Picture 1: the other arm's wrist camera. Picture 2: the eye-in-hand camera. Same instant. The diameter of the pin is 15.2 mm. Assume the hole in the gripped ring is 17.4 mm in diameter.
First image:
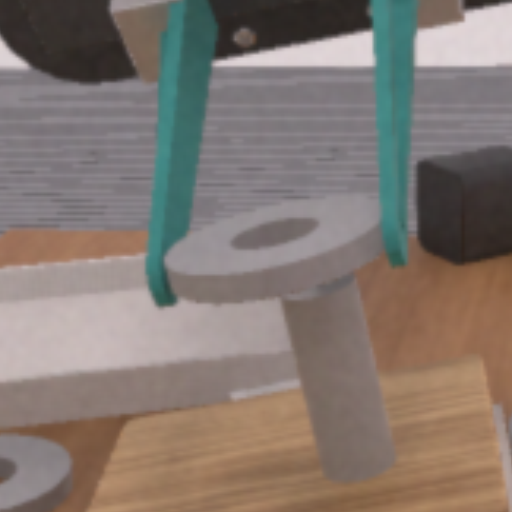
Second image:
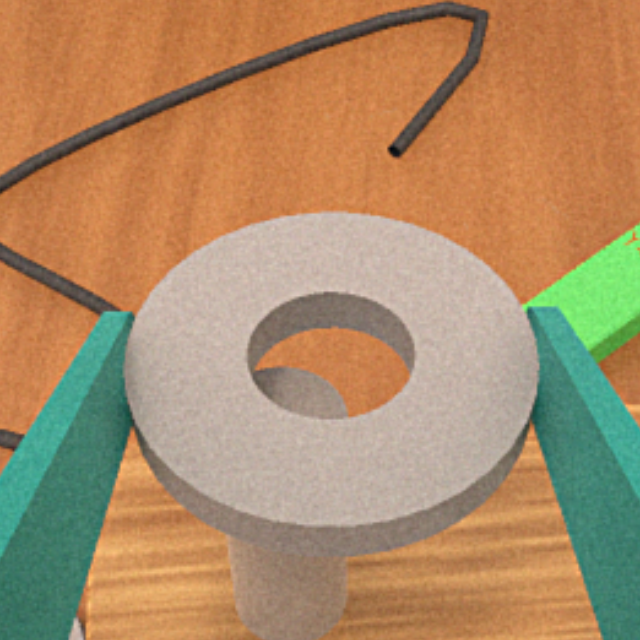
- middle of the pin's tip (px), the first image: x=316, y=284
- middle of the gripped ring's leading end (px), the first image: x=281, y=261
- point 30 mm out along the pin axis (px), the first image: x=281, y=133
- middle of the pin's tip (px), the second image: x=279, y=419
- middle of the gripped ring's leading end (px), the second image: x=331, y=388
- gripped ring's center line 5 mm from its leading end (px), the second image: x=330, y=357
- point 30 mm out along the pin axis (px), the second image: x=265, y=216
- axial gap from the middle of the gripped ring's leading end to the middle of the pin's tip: 5.7 mm
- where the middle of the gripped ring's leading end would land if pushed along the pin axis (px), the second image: x=331, y=420
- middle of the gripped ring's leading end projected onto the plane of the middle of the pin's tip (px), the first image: x=287, y=288
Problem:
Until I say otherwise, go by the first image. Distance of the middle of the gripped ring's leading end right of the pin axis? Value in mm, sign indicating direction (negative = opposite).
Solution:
-5.6
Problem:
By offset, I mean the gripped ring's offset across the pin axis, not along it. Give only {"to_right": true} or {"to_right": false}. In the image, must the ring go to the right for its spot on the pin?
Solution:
{"to_right": true}
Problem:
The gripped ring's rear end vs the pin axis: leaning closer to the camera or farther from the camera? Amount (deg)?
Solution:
0 degrees
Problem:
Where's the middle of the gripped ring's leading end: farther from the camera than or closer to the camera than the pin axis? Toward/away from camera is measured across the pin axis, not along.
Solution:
farther
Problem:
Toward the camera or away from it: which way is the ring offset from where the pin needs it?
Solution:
Away
